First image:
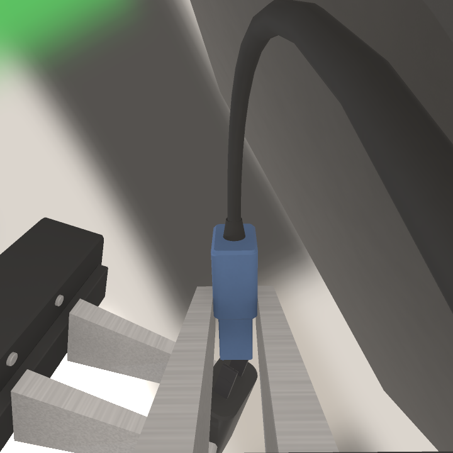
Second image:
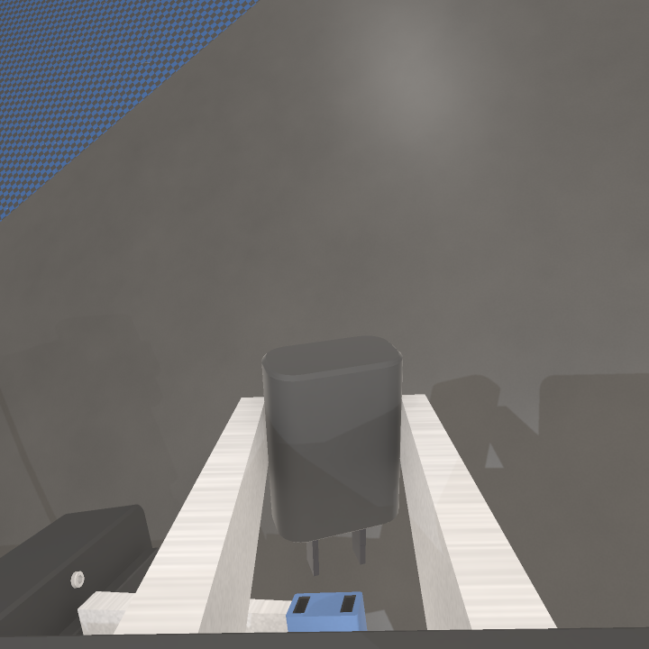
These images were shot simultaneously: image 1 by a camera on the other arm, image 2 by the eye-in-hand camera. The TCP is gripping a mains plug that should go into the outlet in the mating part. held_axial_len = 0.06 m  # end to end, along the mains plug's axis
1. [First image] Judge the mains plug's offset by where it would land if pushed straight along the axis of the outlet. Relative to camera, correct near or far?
Near
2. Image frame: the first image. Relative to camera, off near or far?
Far
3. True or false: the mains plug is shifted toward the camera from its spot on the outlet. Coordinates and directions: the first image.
False
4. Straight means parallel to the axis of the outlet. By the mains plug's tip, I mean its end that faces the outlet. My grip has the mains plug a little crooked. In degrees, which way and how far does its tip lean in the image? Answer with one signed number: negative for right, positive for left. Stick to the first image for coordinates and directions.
-15.1°
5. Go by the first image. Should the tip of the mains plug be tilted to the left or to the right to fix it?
The tip should be tilted to the left.
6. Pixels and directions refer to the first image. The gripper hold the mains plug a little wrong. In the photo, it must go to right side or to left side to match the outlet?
Left side
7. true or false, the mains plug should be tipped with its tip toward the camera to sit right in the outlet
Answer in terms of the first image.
false
